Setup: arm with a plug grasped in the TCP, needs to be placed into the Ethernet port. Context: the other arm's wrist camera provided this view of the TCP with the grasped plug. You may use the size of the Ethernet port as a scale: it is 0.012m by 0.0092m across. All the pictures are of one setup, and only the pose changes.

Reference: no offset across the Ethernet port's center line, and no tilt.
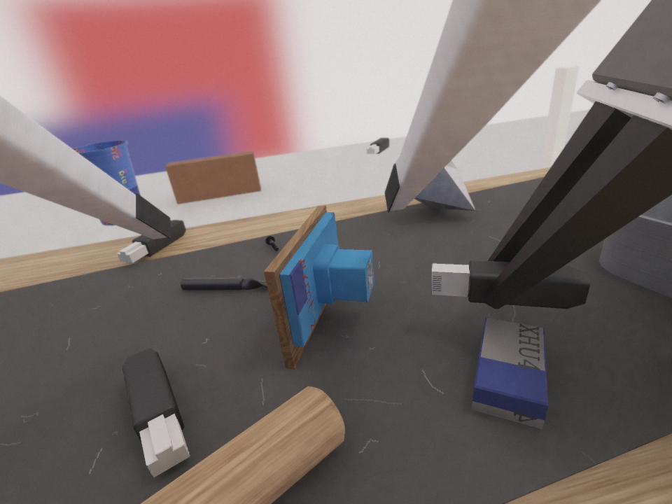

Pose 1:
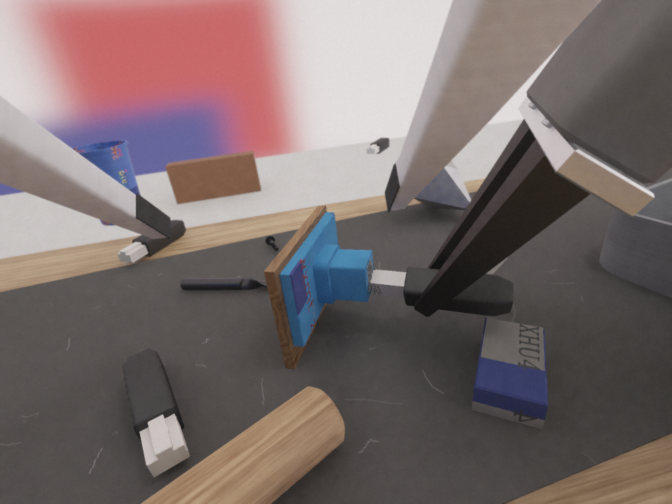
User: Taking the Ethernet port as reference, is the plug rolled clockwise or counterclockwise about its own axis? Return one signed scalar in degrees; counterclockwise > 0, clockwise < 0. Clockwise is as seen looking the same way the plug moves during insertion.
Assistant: +29

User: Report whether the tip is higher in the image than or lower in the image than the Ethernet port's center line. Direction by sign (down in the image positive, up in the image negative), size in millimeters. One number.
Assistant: +3.0

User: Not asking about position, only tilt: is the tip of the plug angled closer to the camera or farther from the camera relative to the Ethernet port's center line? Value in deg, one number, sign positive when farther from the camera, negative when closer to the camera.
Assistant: +4
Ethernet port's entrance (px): (369, 275)
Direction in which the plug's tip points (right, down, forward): [-0.94, -0.08, 0.34]
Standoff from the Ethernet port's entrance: 1.5 mm

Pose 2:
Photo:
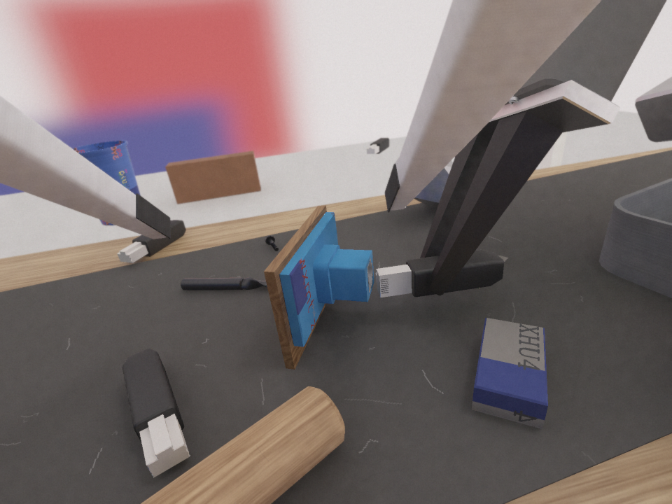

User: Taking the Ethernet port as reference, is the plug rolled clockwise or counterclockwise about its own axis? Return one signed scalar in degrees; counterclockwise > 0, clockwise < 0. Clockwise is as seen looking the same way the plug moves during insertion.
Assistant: -2

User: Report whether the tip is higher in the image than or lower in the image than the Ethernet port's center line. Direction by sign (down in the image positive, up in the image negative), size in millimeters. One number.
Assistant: +3.2

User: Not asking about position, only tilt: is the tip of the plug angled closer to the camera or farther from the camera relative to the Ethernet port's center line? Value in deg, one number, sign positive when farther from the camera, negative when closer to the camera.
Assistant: -18
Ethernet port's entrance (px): (369, 275)
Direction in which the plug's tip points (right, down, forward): [-0.99, 0.14, -0.05]
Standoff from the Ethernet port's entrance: 3.1 mm

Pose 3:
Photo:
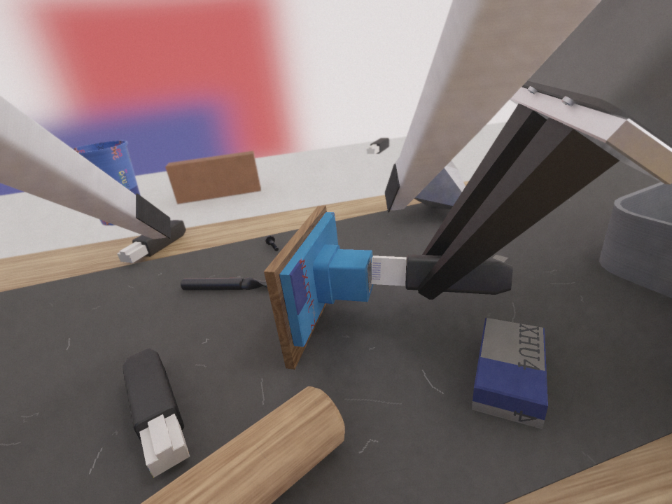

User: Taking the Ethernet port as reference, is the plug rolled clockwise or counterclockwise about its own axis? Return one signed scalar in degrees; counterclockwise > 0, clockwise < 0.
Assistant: -22

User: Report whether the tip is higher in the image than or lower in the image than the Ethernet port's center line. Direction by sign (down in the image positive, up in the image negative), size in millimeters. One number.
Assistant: -2.7

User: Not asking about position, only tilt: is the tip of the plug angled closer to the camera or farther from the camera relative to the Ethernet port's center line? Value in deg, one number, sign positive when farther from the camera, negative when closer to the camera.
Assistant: -7
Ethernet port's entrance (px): (369, 275)
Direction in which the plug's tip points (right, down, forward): [-0.99, -0.04, 0.16]
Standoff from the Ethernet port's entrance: 1.3 mm

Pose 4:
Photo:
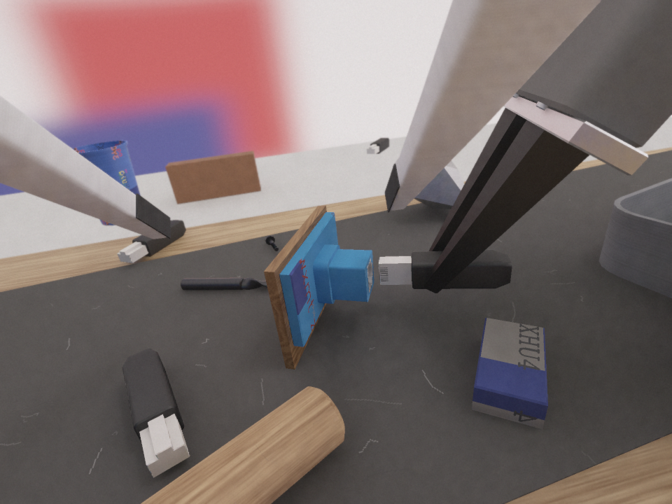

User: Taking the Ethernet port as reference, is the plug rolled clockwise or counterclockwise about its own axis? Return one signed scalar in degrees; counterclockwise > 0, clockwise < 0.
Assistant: 0

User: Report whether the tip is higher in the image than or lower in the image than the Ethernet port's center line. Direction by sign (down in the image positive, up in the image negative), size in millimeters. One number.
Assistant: -2.5

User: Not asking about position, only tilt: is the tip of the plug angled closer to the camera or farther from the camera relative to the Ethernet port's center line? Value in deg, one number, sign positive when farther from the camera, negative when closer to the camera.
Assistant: -4
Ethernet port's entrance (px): (369, 275)
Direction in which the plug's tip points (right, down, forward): [-0.98, 0.03, 0.21]
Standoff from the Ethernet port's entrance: 2.7 mm

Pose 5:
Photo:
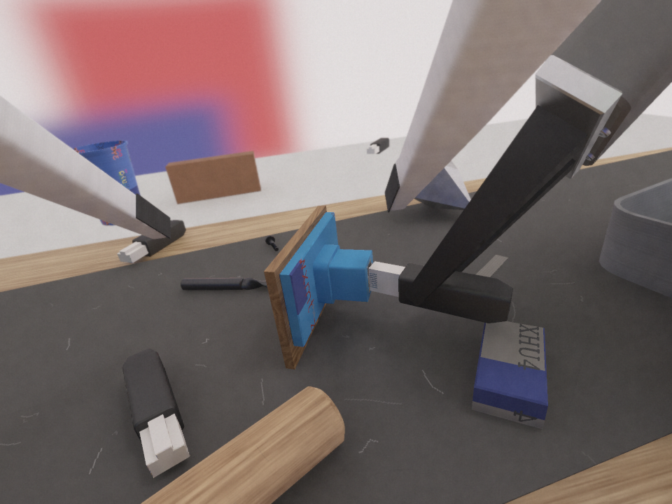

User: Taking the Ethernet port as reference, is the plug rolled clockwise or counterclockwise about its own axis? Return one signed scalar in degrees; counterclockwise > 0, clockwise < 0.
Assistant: 0

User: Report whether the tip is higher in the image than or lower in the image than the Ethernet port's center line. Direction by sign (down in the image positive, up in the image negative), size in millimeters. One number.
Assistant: 0.0

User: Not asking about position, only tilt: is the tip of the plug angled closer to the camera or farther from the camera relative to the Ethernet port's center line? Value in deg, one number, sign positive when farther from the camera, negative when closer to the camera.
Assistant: +12
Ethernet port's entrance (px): (369, 275)
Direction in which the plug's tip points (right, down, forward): [-0.87, -0.16, 0.47]
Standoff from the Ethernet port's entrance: 0.9 mm

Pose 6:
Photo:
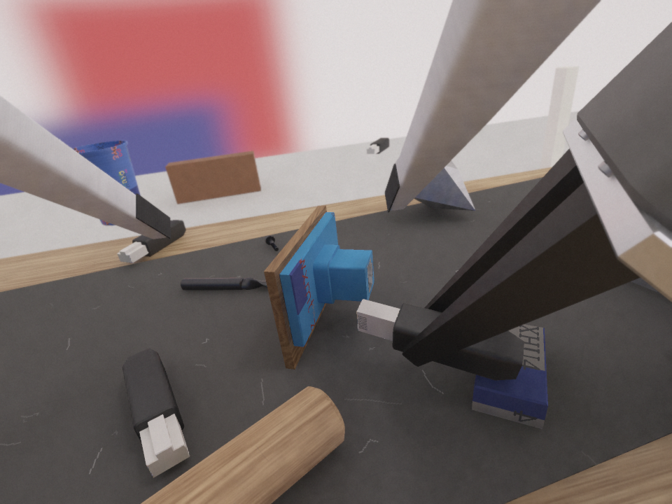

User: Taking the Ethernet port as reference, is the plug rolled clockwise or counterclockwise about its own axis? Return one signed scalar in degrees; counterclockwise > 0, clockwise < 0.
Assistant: +12

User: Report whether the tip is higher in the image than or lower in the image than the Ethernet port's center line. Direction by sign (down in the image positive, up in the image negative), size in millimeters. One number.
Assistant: +16.5

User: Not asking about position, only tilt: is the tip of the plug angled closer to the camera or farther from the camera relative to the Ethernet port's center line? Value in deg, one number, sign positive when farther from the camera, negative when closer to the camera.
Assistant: +4
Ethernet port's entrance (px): (369, 275)
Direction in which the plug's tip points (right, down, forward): [-0.91, -0.20, 0.35]
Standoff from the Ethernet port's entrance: 1.1 mm
